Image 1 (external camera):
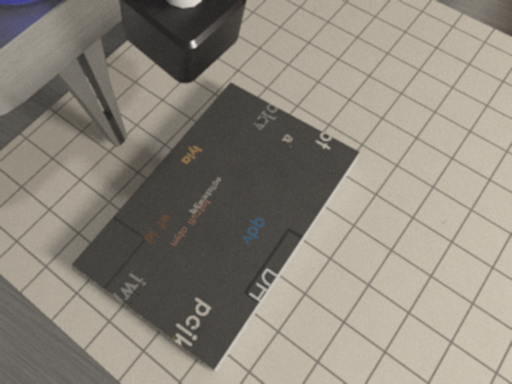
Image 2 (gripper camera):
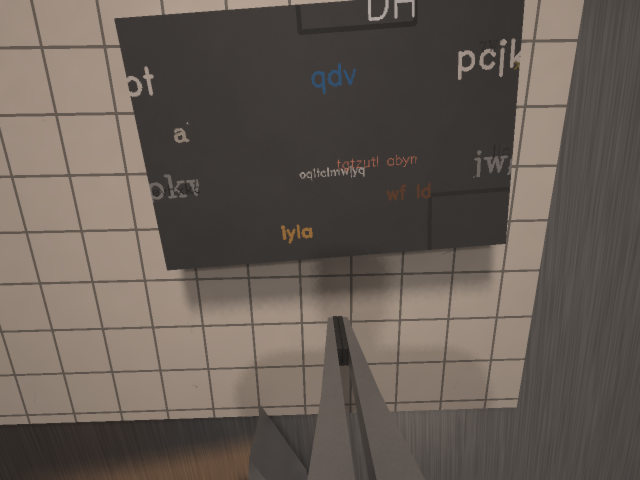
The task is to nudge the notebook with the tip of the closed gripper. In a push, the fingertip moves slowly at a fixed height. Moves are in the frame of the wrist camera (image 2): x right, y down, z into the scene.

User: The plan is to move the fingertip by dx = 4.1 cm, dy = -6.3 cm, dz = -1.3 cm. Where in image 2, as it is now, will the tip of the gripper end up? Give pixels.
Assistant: (431, 191)

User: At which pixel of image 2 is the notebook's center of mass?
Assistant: (328, 144)

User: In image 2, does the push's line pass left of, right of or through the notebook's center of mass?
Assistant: Right of it

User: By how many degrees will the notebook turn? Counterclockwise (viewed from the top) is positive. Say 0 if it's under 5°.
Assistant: 19
